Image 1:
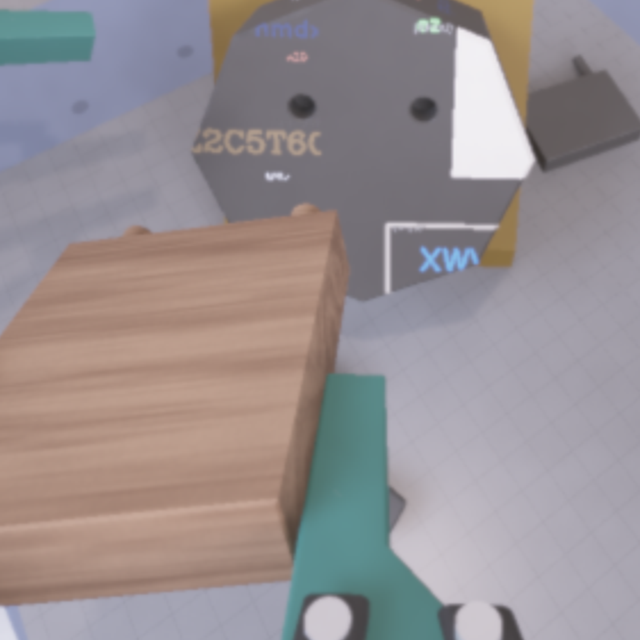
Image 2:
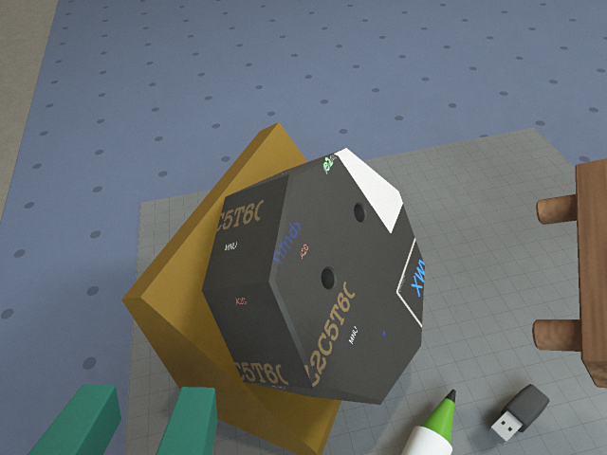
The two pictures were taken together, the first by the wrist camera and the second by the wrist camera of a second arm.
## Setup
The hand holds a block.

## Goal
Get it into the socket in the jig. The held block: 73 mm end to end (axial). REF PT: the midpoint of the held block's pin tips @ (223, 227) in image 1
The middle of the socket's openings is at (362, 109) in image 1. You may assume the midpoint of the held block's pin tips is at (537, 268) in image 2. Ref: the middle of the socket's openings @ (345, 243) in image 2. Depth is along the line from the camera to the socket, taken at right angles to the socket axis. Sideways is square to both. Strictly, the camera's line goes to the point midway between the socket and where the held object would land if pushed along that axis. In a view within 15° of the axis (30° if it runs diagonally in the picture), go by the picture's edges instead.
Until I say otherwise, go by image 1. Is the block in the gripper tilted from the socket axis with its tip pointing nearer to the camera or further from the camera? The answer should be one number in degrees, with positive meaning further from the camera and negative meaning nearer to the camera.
-3

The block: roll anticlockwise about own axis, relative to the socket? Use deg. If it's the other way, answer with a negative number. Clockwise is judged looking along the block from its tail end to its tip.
10

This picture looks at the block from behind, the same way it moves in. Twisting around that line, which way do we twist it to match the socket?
Clockwise.

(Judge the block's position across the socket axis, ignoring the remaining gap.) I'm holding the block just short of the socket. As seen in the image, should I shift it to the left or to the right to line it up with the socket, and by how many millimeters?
To the right, 21.9 mm

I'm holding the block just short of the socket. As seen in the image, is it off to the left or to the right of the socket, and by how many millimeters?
To the left, 21.9 mm

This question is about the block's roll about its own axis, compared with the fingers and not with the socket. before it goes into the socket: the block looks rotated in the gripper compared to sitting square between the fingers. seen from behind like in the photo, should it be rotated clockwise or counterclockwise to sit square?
clockwise

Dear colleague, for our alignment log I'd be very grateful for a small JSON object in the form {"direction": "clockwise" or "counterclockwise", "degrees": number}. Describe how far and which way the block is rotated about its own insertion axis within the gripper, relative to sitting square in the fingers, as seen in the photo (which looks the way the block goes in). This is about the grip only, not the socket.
{"direction": "counterclockwise", "degrees": 10}
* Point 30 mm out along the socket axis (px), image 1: (353, 151)
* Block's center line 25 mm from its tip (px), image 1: (188, 305)
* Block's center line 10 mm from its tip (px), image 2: (584, 265)
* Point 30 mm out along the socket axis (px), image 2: (416, 230)
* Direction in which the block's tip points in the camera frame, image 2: [-0.76, 0.14, 0.64]
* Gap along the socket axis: 69.7 mm
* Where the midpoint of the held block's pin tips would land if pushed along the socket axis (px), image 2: (323, 289)
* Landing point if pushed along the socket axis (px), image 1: (283, 106)
